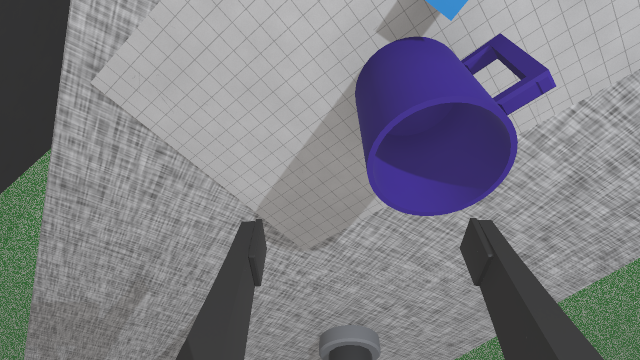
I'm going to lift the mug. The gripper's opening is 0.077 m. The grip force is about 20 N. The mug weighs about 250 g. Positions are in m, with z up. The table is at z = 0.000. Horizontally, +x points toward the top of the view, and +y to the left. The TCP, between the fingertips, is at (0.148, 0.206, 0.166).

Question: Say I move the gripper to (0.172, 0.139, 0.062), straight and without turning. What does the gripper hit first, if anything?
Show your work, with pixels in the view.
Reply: Path of the gripper's tip: (364, 233) to (468, 71)
Height above the table: 0.166 m to 0.062 m
After 0.099 m, a finger hits the mug at (521, 105).
Answer: The mug

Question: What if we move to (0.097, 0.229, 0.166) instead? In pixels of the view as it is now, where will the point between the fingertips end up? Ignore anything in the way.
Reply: (307, 306)

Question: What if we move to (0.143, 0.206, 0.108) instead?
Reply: (353, 157)

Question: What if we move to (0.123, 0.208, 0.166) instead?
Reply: (353, 272)

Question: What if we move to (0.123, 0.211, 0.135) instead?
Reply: (343, 221)

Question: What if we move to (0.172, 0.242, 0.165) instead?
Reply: (263, 183)

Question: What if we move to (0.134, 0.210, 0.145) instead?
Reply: (349, 221)

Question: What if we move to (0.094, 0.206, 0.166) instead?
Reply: (355, 310)

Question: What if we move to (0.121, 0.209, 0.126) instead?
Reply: (346, 211)
